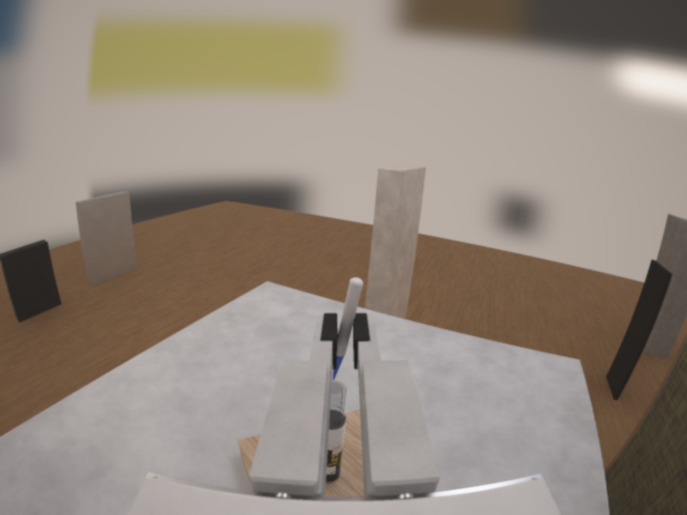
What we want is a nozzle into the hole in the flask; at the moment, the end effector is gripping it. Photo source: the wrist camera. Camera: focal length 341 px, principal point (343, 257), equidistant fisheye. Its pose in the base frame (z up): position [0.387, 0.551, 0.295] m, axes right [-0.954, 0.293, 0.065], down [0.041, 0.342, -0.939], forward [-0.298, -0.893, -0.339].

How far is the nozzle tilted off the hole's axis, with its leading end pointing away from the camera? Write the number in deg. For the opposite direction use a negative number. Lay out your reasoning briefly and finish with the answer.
If it were straight, the nozzle would be seen about 50° from end-on
It's seen about 44° from end-on
Its top leans 50 - 44 = 6° toward the camera, so its leading end points away from the camera
So: 6

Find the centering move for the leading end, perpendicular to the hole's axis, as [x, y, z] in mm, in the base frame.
[-0.5, 0.0, 0.0]

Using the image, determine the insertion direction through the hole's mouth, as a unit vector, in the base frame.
[0.00, 0.00, -1.00]

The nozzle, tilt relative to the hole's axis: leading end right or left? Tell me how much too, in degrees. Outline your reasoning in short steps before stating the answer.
Leading end at (333, 379)
50 mm back along its center line: (347, 321)
If it were straight, that would be at (337, 315)
The difference has a component of 9.8 px right
At about 1.68 px/mm, that's 9.8 / 1.68 = 5.8 mm
Its top leans asin(5.8 / 50) = 7° that way, so its leading end points left
So: Left, 7 degrees

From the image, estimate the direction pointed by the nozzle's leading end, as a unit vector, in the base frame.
[0.08, -0.13, -0.99]

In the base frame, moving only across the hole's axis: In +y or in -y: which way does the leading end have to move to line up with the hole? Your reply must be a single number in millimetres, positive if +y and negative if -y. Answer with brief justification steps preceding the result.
Move right ≈ 0.5 mm, along [-0.95, 0.31, 0.00]
Move away from the camera ≈ 0.1 mm, along [-0.31, -0.95, 0.00]
y: 0.5 × 0.31 + 0.1 × -0.95 = 0.1 mm
So: 0.1
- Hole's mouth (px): (333, 388)
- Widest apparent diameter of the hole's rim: 18 px
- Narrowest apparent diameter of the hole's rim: 12 px
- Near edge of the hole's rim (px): (333, 394)
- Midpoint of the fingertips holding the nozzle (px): (345, 327)
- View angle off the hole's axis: 48 degrees
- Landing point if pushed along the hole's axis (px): (332, 388)
